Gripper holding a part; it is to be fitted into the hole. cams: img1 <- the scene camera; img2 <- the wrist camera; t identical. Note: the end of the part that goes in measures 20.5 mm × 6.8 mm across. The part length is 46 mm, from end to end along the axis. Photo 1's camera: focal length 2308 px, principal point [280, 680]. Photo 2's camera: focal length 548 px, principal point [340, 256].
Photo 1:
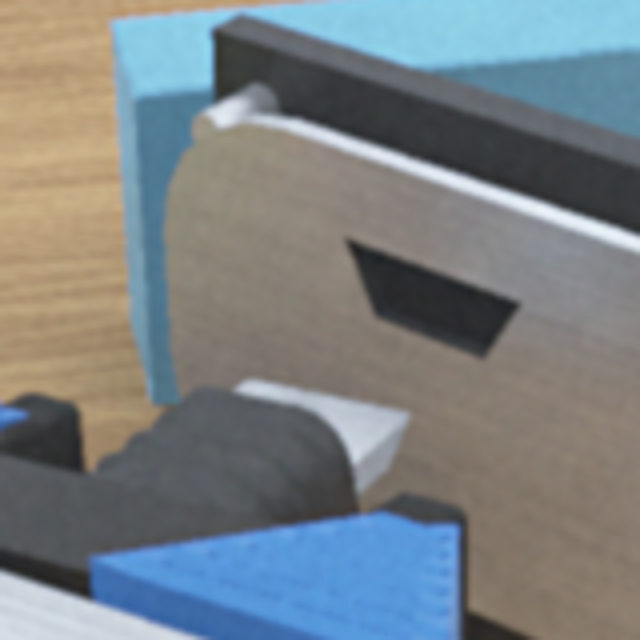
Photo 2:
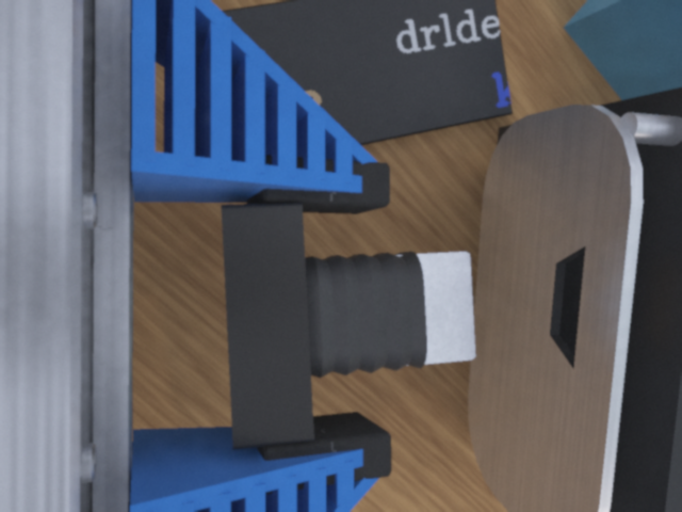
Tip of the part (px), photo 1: [334, 424]
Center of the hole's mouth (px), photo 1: [430, 304]
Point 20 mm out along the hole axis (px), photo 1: [313, 383]
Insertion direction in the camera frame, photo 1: [0.63, -0.50, 0.59]
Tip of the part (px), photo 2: [465, 304]
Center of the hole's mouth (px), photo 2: [565, 303]
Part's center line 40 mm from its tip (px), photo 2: [259, 318]
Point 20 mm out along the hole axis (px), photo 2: [469, 303]
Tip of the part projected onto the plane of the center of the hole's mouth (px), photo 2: [549, 304]
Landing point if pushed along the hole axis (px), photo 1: [438, 351]
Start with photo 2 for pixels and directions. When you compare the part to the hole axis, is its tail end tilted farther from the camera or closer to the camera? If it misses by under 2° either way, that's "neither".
neither
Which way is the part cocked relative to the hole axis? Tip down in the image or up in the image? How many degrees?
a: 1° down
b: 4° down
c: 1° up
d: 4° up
d
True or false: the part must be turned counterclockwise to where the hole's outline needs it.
False
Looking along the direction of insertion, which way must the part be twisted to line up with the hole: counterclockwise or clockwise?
clockwise
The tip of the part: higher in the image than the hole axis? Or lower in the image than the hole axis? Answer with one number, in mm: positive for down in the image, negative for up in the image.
0.1
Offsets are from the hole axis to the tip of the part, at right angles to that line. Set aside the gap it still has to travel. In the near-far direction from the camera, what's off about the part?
It's too far from the camera.
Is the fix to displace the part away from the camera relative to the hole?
No
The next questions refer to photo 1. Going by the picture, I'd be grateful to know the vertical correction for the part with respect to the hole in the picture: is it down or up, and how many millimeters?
Up, 4.6 mm
